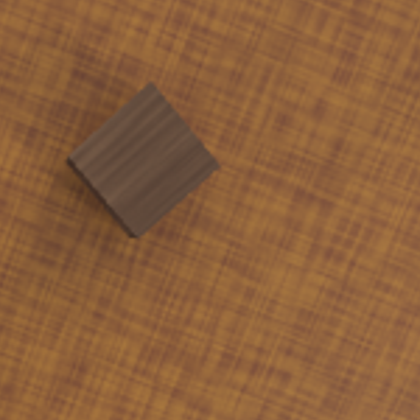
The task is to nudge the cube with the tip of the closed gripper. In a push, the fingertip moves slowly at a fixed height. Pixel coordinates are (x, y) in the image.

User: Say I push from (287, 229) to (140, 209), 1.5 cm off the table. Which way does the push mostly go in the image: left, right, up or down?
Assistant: left

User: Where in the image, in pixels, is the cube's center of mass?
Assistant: (139, 163)

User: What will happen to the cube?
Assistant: It slides, and turns clockwise by about 30° (seen from above).
